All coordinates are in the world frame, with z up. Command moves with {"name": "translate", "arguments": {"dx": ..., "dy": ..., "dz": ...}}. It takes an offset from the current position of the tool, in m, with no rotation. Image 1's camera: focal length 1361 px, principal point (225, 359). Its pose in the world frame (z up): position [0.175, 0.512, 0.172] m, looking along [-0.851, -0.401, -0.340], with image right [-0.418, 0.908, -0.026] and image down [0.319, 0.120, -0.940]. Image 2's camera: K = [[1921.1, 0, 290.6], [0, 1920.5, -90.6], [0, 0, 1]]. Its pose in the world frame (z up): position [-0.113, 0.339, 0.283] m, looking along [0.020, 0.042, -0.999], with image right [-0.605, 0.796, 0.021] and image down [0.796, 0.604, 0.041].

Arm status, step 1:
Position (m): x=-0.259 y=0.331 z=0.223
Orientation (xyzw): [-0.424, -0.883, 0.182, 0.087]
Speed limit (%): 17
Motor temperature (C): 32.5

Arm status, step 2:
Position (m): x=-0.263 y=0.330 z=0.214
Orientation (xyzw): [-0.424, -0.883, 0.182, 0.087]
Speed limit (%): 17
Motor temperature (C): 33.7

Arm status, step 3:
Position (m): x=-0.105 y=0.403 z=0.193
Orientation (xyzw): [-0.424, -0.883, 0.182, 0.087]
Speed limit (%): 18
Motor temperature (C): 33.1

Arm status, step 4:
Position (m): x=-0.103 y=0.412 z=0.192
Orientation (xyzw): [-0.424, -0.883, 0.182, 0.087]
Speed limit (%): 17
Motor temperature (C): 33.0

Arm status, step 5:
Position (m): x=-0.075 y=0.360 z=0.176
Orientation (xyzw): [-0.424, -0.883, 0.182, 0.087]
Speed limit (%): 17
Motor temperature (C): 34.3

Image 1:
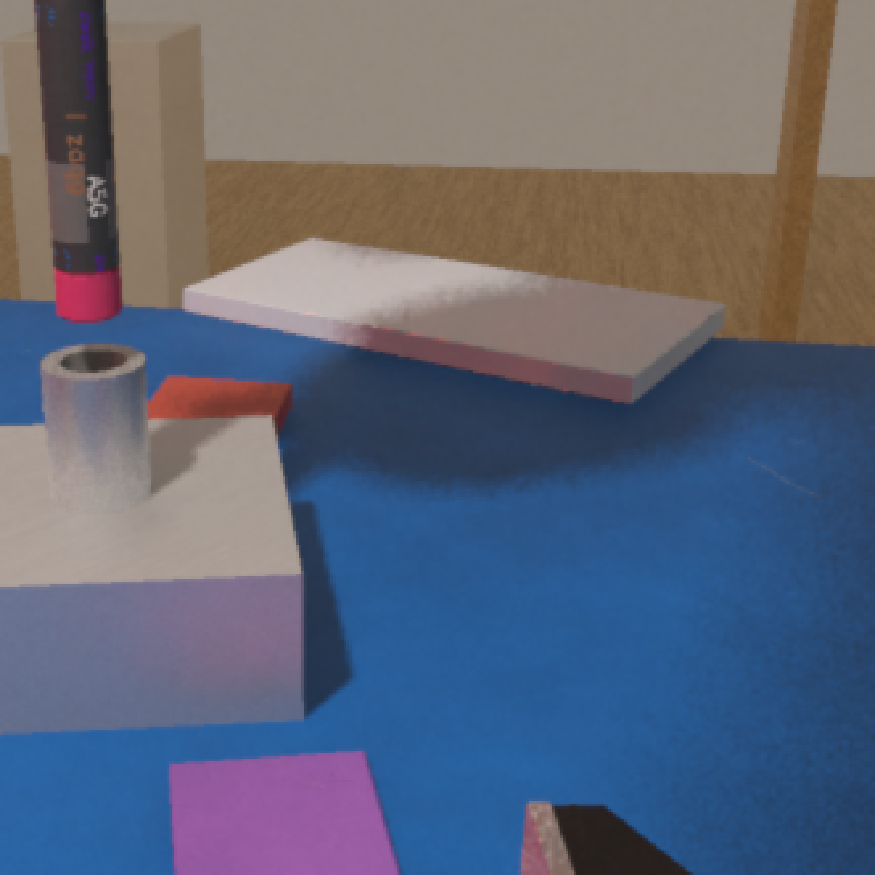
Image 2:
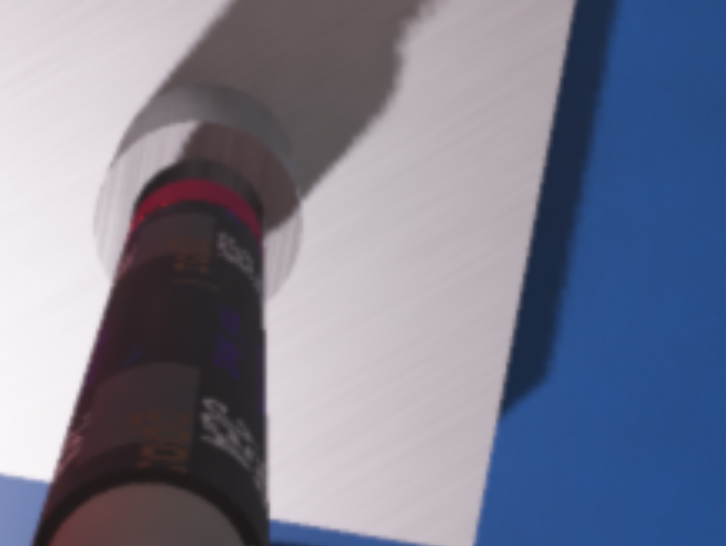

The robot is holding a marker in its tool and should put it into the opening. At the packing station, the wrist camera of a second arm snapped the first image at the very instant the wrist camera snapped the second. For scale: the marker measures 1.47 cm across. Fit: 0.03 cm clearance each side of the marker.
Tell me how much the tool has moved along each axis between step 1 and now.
x=0.184 y=0.029 z=-0.047
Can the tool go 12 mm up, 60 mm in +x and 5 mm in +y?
{"name": "translate", "arguments": {"dx": 0.060, "dy": 0.005, "dz": 0.012}}
